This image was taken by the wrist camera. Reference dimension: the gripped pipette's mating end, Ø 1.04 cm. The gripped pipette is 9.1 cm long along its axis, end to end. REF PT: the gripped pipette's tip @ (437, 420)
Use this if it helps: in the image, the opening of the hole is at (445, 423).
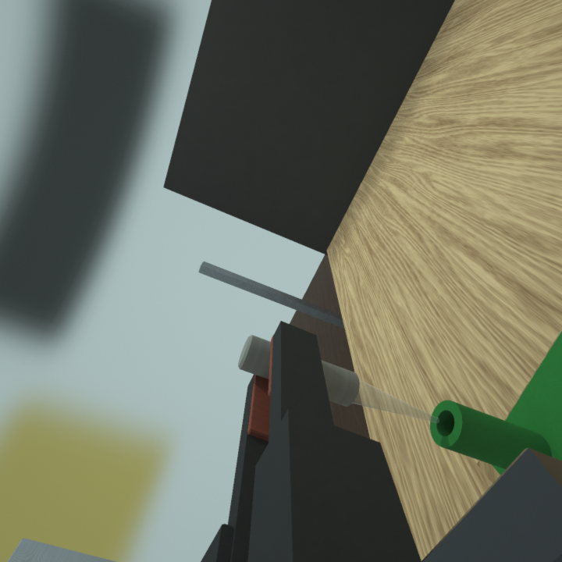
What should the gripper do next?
It's lined up and straight, so guide it straight in.

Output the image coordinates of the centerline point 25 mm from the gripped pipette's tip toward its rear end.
(387, 402)

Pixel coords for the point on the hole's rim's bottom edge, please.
(442, 436)

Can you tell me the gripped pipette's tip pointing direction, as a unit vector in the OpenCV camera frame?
[0.92, 0.36, 0.13]

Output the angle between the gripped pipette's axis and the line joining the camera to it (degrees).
53 degrees

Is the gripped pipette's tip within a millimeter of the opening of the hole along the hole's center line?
No

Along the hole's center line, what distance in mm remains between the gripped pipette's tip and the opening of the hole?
3.5 mm

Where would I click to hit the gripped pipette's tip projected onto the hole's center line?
(438, 420)

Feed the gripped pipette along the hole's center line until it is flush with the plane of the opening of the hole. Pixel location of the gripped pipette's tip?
(444, 423)

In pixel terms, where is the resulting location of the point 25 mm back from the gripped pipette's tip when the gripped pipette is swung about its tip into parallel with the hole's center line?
(387, 402)

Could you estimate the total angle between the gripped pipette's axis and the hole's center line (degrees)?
0 degrees
